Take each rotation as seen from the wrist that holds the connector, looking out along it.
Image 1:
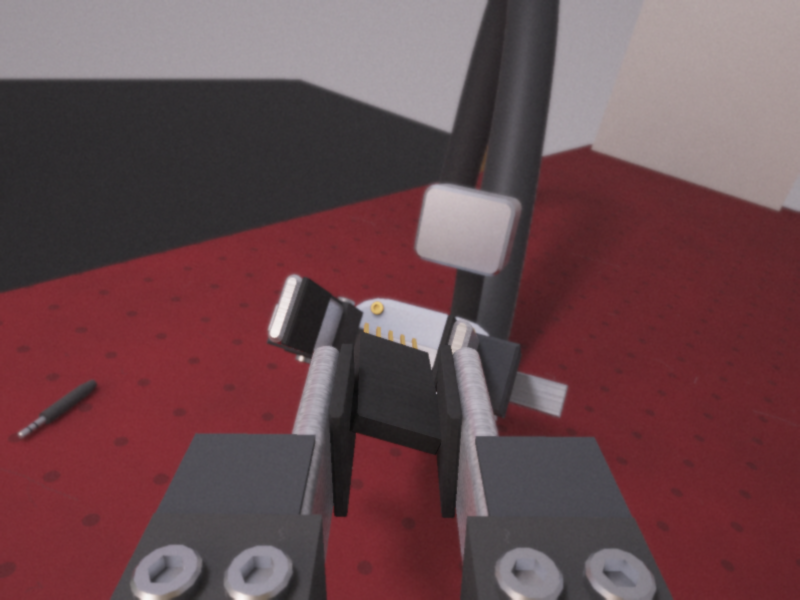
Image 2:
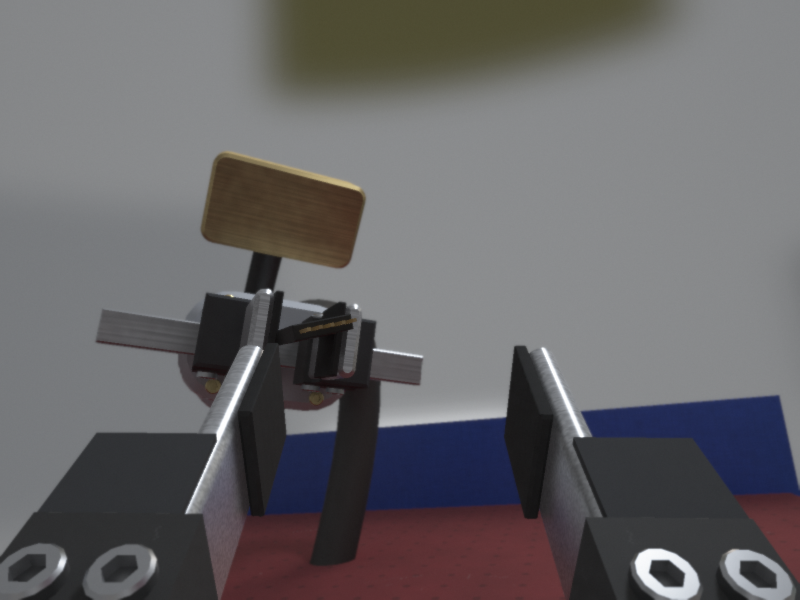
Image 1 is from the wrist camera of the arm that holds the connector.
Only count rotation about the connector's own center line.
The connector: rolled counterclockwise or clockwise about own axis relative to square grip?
Clockwise
